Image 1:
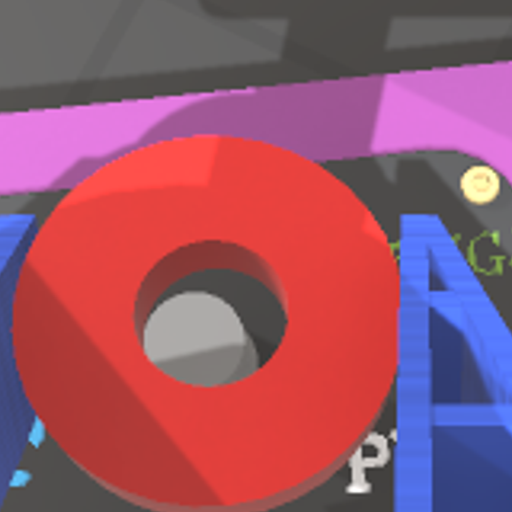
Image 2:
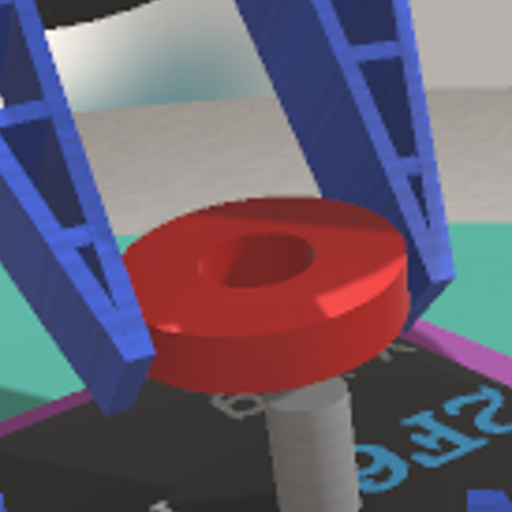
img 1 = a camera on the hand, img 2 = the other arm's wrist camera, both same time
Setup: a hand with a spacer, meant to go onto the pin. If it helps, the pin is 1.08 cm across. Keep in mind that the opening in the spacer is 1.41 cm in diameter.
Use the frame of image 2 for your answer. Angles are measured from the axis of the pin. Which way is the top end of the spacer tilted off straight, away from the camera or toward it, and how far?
Toward the camera, 7.8 degrees
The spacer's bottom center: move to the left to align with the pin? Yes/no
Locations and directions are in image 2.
no
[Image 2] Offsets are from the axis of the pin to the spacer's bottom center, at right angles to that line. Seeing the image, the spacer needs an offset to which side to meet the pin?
The right
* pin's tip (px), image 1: (193,341)
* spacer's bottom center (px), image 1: (216,336)
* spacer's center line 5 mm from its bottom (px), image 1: (213,321)
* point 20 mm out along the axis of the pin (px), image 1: (163,307)
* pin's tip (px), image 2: (305,391)
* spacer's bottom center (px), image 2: (263,315)
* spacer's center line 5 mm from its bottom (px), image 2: (259,279)
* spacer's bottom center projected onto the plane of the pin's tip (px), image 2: (274,397)
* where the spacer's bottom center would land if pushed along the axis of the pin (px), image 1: (229,353)
